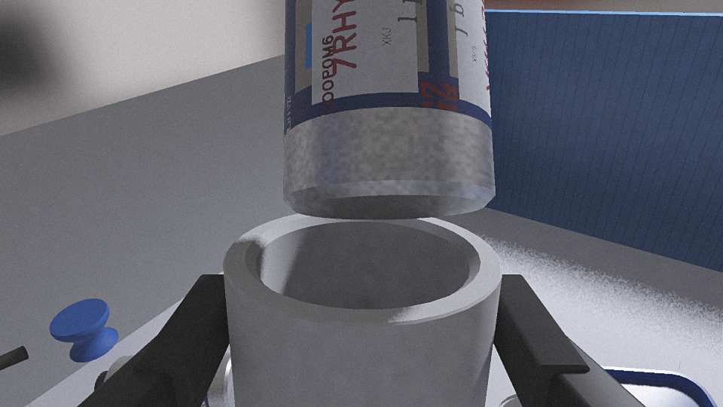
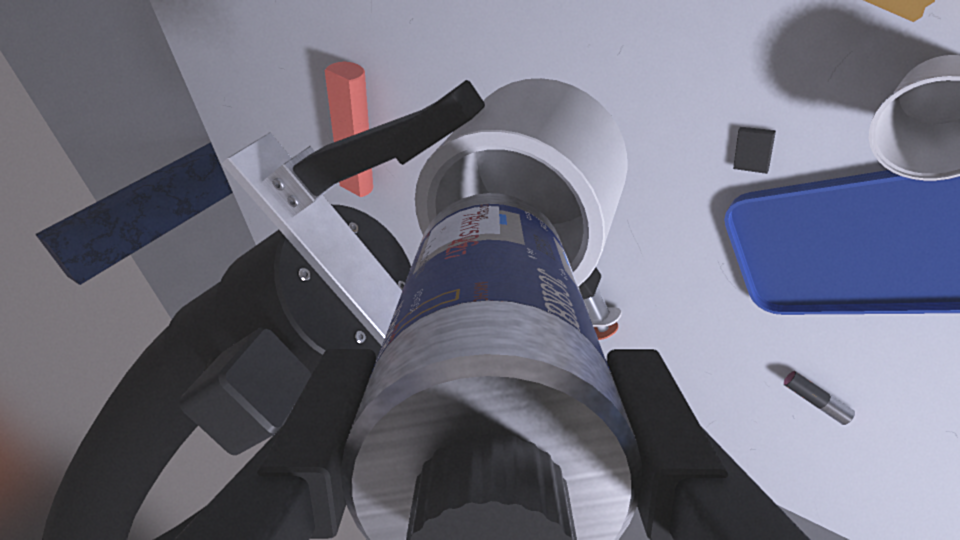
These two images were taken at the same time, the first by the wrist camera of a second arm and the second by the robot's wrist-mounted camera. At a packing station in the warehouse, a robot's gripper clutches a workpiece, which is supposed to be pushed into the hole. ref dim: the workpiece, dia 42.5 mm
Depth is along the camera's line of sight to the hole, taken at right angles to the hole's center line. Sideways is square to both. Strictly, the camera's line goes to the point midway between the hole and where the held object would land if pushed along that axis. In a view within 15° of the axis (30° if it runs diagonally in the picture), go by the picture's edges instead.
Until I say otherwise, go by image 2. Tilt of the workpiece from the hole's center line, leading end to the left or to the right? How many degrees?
Left, 10°
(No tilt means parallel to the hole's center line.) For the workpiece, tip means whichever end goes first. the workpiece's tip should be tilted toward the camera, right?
yes
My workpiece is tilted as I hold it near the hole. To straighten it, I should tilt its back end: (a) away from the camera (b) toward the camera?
a
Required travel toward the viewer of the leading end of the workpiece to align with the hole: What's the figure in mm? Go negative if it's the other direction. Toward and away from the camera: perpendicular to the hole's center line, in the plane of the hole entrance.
+6.5
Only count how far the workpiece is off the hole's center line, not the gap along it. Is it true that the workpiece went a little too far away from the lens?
Yes
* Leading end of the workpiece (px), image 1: (387, 210)
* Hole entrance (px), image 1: (362, 248)
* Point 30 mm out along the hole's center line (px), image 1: (365, 111)
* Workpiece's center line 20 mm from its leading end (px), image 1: (385, 116)
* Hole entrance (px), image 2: (504, 224)
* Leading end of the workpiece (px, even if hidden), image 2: (490, 262)
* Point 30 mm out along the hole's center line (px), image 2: (468, 284)
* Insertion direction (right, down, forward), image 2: [0.35, -0.58, 0.74]
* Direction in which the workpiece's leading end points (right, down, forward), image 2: [0.02, -0.36, 0.93]
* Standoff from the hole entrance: 10.6 mm
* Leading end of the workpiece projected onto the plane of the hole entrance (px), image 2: (501, 242)
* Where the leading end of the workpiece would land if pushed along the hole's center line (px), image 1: (386, 257)
